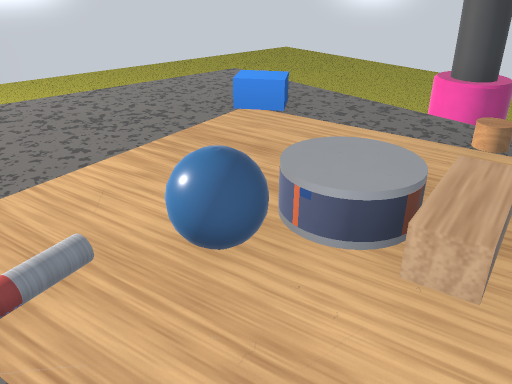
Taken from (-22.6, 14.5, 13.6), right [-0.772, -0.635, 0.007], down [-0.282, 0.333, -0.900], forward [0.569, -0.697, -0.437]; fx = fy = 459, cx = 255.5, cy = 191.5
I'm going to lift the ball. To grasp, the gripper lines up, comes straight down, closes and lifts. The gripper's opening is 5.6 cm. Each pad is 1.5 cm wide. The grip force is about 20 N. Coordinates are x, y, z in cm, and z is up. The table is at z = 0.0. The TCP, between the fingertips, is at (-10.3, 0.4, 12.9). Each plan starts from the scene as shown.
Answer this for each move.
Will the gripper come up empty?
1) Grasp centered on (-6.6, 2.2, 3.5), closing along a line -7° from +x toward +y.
Yes
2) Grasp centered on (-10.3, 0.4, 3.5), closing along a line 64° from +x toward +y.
Yes
